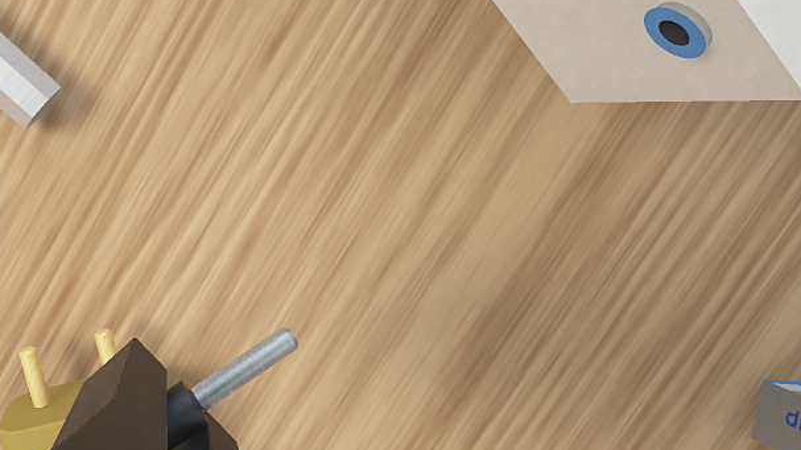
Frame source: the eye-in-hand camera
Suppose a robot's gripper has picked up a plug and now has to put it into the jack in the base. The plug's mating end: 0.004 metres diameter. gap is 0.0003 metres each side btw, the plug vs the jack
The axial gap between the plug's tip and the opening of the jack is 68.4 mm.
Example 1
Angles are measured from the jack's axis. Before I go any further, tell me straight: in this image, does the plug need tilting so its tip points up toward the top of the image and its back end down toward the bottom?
Yes
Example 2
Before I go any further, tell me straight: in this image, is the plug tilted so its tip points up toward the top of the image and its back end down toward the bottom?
No
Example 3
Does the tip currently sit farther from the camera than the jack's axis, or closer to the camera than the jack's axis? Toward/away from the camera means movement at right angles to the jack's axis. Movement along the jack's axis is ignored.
Farther
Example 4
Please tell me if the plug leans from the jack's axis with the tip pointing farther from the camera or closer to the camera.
Farther
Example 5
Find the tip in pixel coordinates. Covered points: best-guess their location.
(293, 335)
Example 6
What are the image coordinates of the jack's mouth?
(674, 33)
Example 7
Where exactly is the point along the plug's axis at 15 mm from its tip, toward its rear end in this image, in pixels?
(211, 390)
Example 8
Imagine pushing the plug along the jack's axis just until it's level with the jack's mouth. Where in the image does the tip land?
(663, 33)
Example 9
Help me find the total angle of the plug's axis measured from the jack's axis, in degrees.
8.4
